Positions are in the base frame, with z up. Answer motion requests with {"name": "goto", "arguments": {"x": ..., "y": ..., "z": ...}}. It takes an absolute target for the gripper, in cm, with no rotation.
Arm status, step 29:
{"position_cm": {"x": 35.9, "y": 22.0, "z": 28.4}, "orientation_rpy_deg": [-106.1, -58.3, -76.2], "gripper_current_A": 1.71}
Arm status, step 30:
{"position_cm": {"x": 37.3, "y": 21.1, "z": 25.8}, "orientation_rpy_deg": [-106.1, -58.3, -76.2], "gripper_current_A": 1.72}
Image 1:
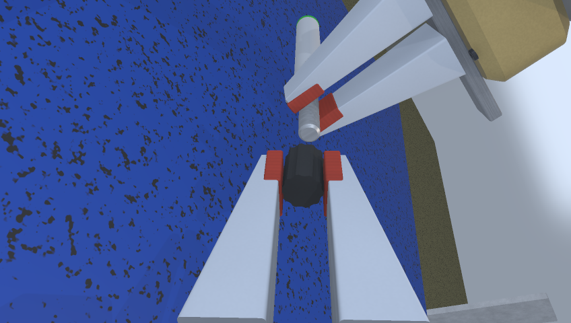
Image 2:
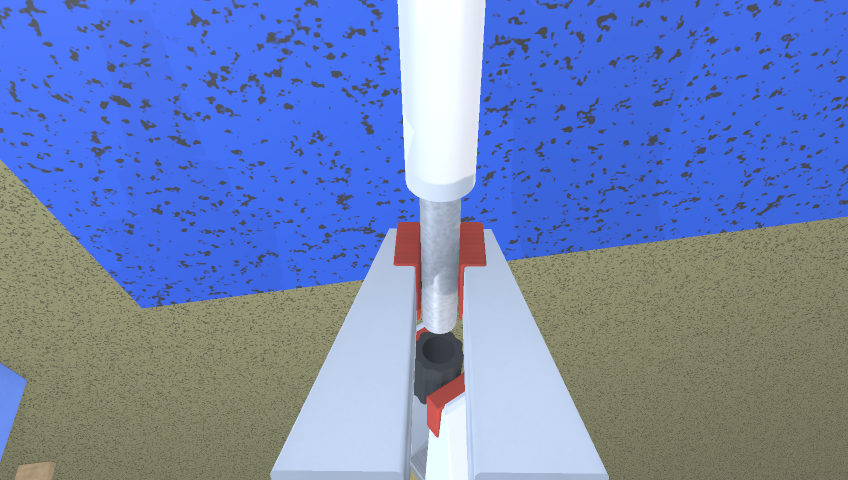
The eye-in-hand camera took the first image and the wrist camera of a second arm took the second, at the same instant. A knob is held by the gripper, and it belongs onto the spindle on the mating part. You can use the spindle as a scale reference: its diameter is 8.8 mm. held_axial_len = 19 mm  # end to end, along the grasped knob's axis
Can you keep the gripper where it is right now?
{"name": "goto", "arguments": {"x": 37.3, "y": 21.1, "z": 25.8}}
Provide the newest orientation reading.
[-106.1, -58.3, -76.2]
